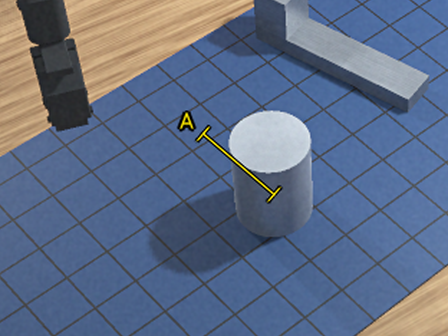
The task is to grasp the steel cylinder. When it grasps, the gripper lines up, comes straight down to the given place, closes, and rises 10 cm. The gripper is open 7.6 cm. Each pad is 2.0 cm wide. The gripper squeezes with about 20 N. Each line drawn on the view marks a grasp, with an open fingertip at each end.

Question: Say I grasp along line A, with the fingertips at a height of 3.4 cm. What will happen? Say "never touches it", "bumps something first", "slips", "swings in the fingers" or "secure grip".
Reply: bumps something first
